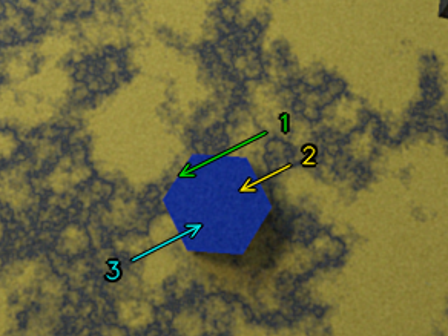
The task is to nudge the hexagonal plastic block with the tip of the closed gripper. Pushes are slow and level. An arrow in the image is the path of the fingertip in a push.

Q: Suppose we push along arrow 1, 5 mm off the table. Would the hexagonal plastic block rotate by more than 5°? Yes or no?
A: Yes
